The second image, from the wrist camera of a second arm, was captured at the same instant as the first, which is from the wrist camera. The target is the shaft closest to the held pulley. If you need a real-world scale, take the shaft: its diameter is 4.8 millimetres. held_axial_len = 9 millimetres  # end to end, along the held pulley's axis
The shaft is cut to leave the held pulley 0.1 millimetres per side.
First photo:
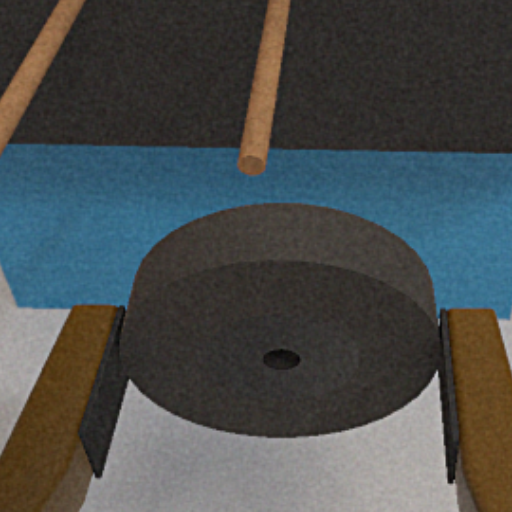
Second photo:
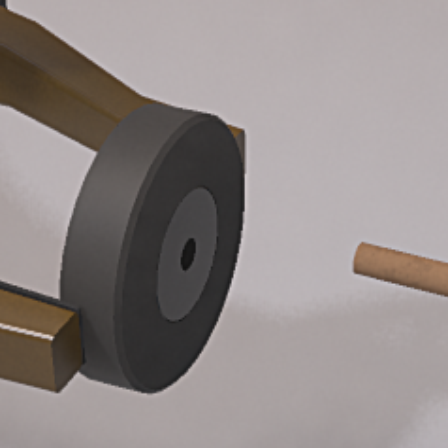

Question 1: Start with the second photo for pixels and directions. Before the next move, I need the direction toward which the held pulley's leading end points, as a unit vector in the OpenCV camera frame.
[0.95, 0.19, -0.25]
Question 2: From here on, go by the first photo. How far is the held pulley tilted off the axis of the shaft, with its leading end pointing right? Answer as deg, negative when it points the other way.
-2.4
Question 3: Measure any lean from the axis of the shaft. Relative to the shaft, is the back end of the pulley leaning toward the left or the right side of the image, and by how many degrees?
Toward the right side, 2.4 degrees
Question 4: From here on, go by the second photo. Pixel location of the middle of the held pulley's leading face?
(188, 254)
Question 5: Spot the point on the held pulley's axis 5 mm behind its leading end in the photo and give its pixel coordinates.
(158, 247)
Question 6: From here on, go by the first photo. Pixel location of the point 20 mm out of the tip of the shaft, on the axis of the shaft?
(234, 267)
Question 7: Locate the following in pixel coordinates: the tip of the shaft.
(251, 165)
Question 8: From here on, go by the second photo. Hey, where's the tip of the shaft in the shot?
(358, 257)
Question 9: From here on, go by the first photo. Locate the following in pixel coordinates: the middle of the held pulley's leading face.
(284, 297)
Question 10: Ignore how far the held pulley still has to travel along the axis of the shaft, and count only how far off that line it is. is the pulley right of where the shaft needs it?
yes
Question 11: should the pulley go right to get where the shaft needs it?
no
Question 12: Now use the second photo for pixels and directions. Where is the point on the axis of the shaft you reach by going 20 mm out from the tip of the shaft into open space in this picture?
(237, 227)
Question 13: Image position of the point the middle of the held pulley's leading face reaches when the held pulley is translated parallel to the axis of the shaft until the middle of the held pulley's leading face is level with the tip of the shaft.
(338, 293)
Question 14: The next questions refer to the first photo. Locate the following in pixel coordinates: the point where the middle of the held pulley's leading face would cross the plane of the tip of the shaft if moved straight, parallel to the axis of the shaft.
(297, 169)
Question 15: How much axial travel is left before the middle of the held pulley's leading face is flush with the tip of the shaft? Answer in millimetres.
24 mm
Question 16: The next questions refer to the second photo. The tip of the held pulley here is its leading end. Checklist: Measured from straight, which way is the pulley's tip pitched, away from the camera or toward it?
The tip is pitched 1.7° away from the camera.
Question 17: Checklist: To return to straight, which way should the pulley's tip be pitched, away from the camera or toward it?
The tip should be pitched 1.7° toward the camera.
